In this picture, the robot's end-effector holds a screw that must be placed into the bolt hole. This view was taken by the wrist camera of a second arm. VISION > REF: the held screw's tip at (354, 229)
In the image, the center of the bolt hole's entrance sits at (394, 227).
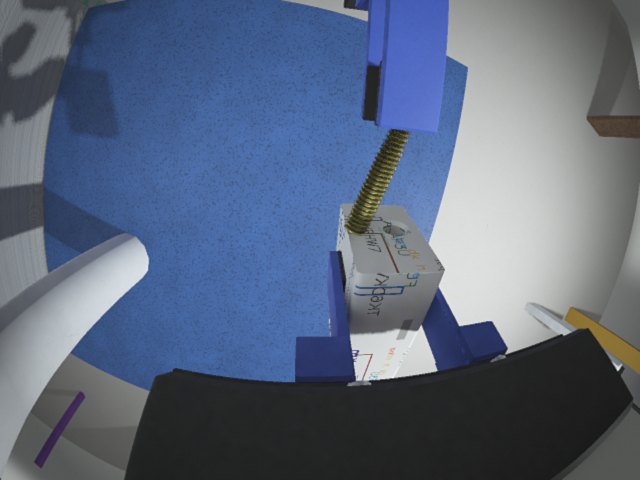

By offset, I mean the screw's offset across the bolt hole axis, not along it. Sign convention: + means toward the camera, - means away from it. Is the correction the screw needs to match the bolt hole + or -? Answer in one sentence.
The correction is -.

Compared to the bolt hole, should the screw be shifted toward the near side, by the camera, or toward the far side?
Toward the far side, 9 mm.

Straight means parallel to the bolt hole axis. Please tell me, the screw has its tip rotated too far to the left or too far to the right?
Too far to the left.

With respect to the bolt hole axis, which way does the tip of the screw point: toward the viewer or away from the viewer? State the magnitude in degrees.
Toward, 6°

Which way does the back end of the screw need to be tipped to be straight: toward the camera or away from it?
The back end needs to be tipped toward the camera.

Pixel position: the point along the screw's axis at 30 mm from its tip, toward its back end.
(393, 146)

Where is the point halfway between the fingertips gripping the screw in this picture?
(395, 125)

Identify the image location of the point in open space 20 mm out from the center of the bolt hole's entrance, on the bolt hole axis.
(405, 175)

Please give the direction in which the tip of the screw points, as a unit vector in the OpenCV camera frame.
[-0.35, 0.83, 0.44]

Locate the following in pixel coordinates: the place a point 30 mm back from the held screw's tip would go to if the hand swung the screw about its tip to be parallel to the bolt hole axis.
(365, 139)

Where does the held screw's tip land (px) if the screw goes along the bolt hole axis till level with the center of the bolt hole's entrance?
(354, 232)
